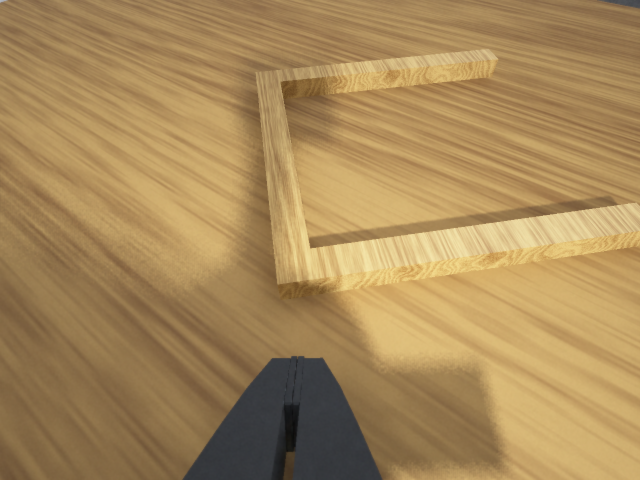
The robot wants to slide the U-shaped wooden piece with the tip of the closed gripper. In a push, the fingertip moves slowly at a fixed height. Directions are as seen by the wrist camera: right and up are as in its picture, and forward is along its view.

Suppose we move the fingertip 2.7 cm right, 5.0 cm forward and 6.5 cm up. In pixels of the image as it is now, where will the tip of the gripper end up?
(359, 203)

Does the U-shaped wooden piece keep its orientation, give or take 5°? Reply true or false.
true
